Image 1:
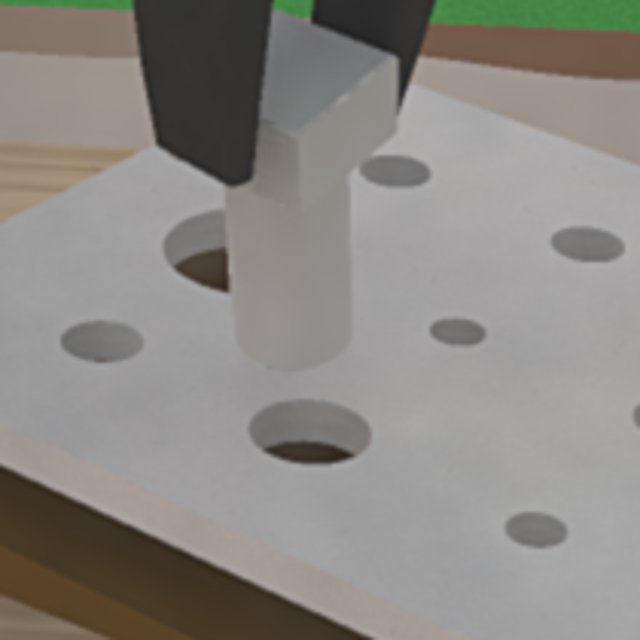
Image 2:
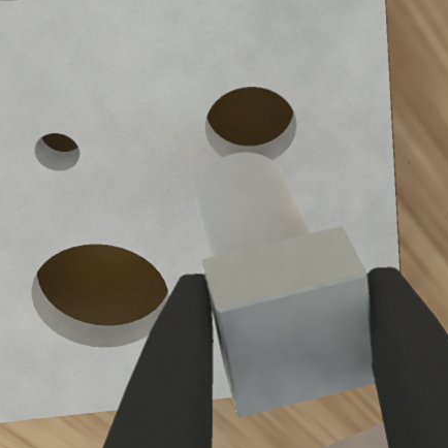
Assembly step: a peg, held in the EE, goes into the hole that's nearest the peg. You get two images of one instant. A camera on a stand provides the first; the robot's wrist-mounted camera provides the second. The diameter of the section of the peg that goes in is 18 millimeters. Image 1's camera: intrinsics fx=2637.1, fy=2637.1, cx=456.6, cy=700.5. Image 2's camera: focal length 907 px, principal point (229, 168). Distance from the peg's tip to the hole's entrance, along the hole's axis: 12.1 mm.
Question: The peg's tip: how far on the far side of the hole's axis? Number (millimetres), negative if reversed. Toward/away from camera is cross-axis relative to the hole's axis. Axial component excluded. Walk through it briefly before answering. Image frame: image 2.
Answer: Image 2: tip at (238, 188), hole at (250, 127)
Image 1: tip at (294, 338), hole at (310, 431)
Let g be the gap along the axis, d the offset away from image 2's camera, and s the offset to the right in image 2
s ≈ -3.0 mm
In image 2 it looks 11.9 mm out along the axis: 0.52 g + 0.86 d + 0.01 s = 11.9
In image 1 it looks 13.7 mm out along the axis: 0.85 g + 0.34 d - 0.4 s = 13.7
Solving: g = 12.1 mm, d = 6.6 mm
Answer: 6.6

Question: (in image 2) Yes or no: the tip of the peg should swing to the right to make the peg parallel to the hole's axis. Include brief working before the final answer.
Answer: Tip at (238, 188)
30 mm back along its center line: (274, 280)
If it were straight, that would be at (242, 289)
The difference has a component of 32.1 px to the right
At about 5.92 px/mm, that's 32.1 / 5.92 = 5.4 mm
Its back end leans asin(5.4 / 30) = 10° that way, so its tip points to the left
Answer: Yes

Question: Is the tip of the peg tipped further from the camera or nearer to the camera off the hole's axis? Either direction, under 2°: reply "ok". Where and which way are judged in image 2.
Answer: Further
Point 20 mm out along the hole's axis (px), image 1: (317, 315)
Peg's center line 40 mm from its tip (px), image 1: (282, 113)
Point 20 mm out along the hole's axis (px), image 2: (254, 182)
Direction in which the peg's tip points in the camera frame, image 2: [-0.19, -0.50, 0.85]
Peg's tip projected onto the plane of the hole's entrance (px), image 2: (237, 155)
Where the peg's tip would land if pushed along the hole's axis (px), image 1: (290, 407)

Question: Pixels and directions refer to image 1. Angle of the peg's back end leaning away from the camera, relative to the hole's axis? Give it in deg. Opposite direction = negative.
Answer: -10

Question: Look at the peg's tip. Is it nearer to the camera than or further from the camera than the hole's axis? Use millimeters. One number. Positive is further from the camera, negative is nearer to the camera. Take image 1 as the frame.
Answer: 6.6
